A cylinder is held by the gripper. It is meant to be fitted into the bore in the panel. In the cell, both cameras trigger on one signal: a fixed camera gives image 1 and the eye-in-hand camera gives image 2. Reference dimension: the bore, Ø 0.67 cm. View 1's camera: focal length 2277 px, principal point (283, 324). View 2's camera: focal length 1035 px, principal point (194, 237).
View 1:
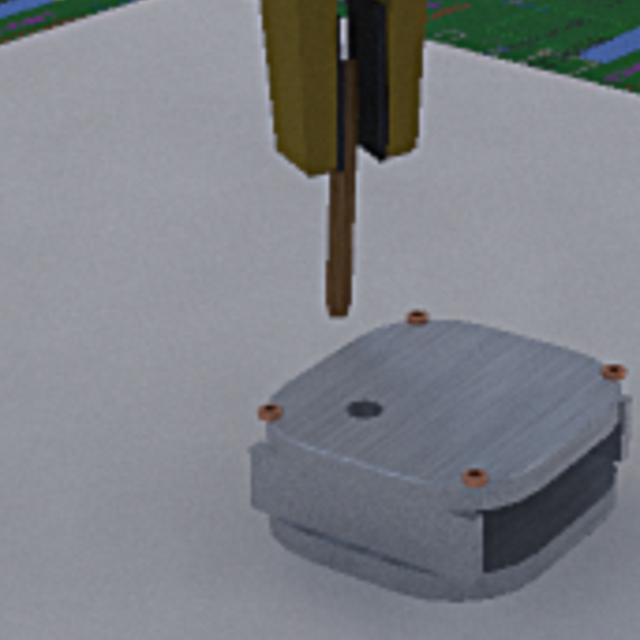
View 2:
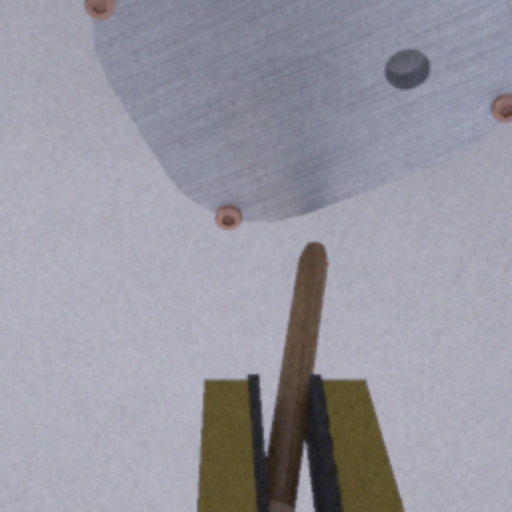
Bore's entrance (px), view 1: (364, 409)
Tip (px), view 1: (337, 316)
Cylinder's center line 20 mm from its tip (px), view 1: (341, 210)
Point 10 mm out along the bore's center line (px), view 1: (364, 357)
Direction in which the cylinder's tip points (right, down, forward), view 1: [-0.03, 0.98, 0.21]
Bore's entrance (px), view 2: (407, 69)
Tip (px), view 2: (315, 248)
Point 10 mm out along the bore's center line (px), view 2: (416, 103)
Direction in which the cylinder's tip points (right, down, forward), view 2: [0.19, -0.72, 0.67]
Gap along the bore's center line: 2.2 mm
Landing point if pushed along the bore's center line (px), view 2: (314, 240)
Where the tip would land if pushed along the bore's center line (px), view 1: (338, 327)

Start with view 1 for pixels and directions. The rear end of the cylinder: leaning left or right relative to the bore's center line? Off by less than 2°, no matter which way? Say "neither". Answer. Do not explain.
Right

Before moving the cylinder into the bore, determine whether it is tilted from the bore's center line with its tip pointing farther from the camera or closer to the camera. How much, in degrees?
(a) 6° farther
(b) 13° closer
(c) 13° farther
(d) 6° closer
b

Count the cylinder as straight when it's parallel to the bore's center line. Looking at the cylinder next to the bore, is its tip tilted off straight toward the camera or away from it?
Its tip is tilted off toward the camera.

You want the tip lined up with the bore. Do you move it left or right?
Right

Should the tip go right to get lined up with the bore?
Yes

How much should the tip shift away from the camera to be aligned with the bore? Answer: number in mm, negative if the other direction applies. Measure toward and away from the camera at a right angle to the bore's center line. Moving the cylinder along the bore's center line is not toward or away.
-33.3

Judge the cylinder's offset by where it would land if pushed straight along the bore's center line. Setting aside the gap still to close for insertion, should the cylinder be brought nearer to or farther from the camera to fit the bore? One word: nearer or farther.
nearer
